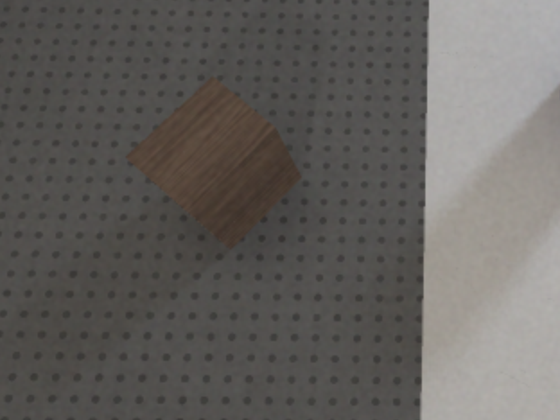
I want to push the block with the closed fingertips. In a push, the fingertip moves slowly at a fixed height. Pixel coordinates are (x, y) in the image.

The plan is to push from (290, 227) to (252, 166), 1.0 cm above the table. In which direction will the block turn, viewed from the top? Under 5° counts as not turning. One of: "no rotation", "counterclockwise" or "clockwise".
counterclockwise
